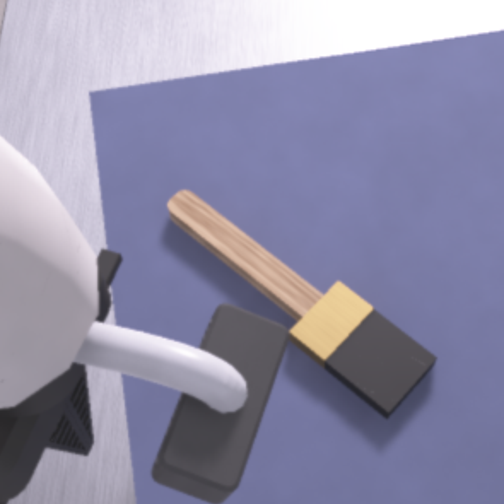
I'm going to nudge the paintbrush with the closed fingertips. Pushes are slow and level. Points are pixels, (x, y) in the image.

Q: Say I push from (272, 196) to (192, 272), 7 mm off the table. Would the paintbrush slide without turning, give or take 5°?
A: No.
